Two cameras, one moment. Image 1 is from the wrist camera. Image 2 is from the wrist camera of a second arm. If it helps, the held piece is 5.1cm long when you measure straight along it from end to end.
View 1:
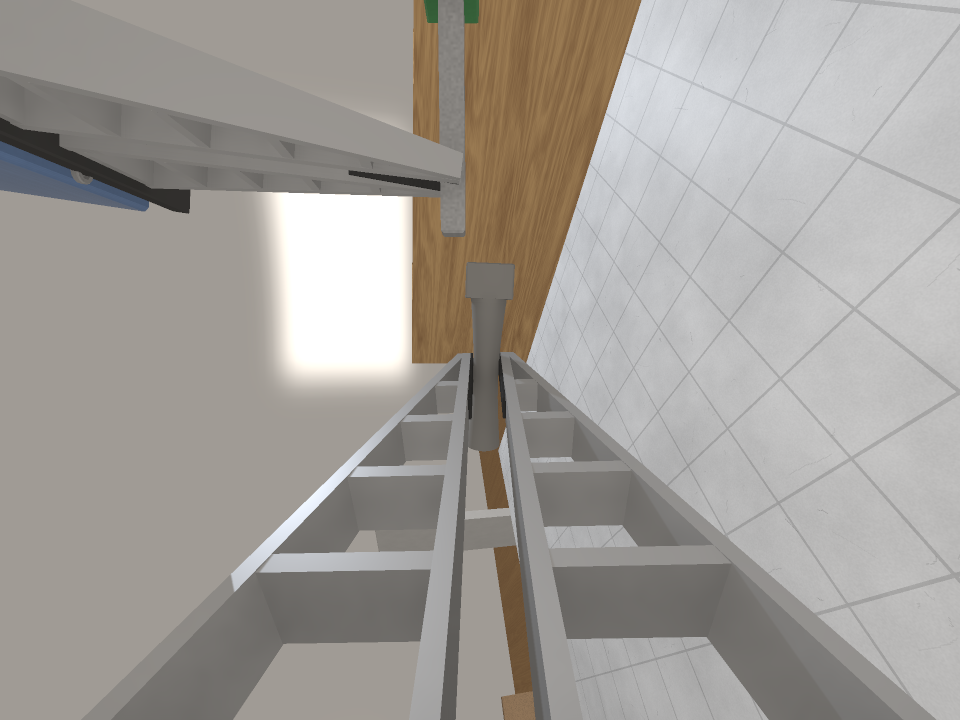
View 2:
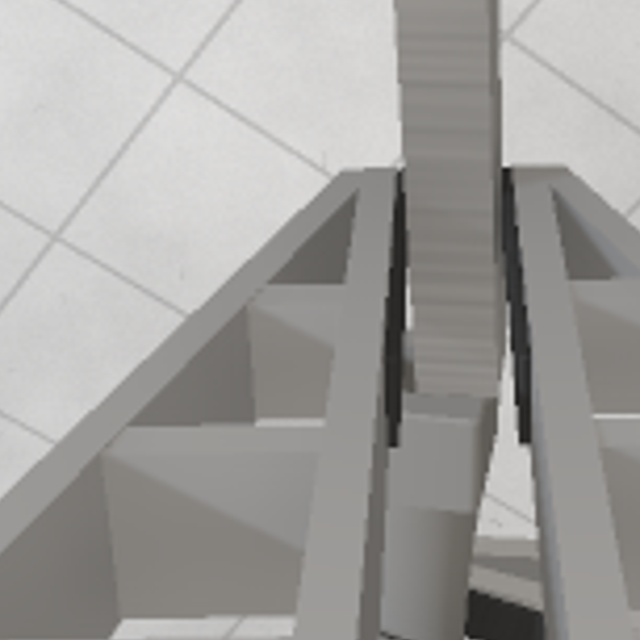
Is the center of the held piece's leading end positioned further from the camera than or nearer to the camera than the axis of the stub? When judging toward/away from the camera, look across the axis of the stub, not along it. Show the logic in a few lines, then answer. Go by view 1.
View 1: leading end at (490, 265), stub at (453, 235)
View 2: leading end at (416, 369), stub at (462, 376)
Let g be the gap along the axis, d the offset away from view 1's camera, and s the offset to the right in view 1
s ≈ 9.7 mm
In view 1 it looks 7.7 mm out along the axis: 0.98 g + 0.21 d - 0.01 s = 7.7
In view 2 it looks -3.8 mm across the axis (right is positive): -0.99 d + 0.15 s = -3.8
Solving: g = 6.8 mm, d = 5.3 mm
Answer: Further
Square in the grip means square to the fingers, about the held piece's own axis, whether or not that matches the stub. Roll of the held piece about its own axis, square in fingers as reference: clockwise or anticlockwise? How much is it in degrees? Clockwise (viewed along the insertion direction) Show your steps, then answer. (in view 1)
Across its leading end, its midline runs from (467, 264) to (513, 266)
Square in the fingers, that would run from (467, 264) to (513, 266)
So it's rolled about 0°
Answer: 0°
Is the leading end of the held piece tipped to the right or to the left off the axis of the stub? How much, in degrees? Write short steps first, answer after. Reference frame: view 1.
Leading end at (490, 265)
50 mm back along its center line: (482, 440)
If it were straight, that would be at (490, 442)
The difference has a component of 7.4 px to the left
At about 3.44 px/mm, that's 7.4 / 3.44 = 2.2 mm
Its tail end leans asin(2.2 / 50) = 3° that way, so its leading end points to the right
Answer: Right, 3°
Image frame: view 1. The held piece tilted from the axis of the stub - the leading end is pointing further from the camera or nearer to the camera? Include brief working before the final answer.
Leading end at (490, 265)
50 mm back along its center line: (482, 440)
If it were straight, that would be at (490, 442)
The difference has a component of 2.4 px further from the camera
At about 1.11 px/mm, that's 2.4 / 1.11 = 2.2 mm
Its tail end leans asin(2.2 / 50) = 3° that way, so its leading end points nearer to the camera
Answer: Nearer
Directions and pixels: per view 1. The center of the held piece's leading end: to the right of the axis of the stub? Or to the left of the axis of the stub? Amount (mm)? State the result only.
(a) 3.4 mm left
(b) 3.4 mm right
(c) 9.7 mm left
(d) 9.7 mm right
d
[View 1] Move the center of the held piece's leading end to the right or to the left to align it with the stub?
Left
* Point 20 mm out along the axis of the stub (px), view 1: (454, 313)
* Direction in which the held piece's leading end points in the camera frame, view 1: [0.04, -0.99, -0.15]
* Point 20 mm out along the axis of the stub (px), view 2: (470, 575)
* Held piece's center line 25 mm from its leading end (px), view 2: (415, 600)
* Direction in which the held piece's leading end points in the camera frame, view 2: [0.01, -0.89, -0.46]
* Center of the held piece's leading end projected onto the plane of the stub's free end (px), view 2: (412, 300)
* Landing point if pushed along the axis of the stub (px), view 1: (490, 239)
